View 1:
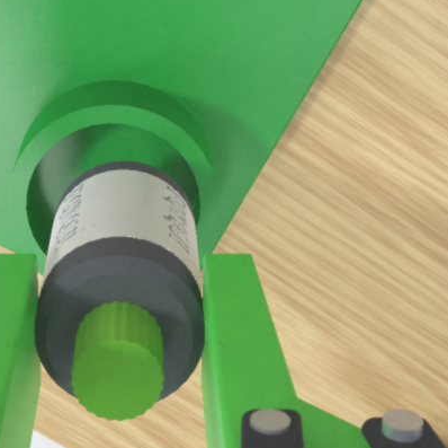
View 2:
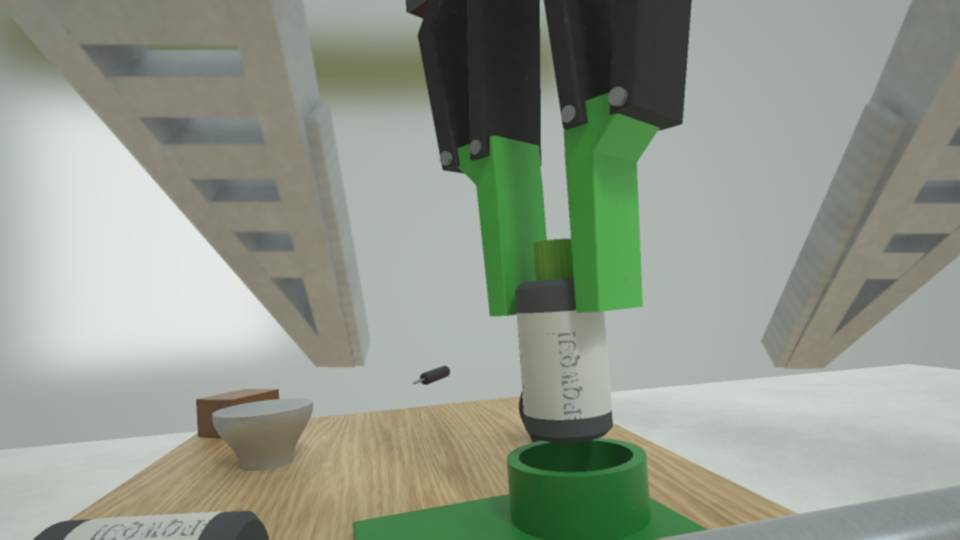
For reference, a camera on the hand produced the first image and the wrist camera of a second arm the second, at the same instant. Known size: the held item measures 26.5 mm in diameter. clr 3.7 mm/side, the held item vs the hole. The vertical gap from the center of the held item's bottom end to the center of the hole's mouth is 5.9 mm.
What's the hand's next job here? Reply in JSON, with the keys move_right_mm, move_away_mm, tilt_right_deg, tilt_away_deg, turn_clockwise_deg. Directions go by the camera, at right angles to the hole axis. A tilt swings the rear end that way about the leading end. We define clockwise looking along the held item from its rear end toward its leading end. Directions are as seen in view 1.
{"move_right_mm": -2.4, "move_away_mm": -0.9, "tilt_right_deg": 0, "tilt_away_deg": 0, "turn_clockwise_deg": 0}
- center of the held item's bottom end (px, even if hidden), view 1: (124, 222)
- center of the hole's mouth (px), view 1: (113, 206)
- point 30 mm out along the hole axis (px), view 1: (108, 271)
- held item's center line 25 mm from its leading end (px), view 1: (122, 279)
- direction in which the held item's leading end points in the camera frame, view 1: [0.00, -0.33, 0.94]
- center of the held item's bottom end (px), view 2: (569, 433)
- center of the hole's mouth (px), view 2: (575, 454)
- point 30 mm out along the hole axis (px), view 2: (567, 354)
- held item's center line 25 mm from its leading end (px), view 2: (562, 350)
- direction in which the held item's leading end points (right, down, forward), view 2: [0.07, 1.00, -0.03]
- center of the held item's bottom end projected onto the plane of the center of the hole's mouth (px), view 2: (570, 452)
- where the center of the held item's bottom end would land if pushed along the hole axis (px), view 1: (125, 211)
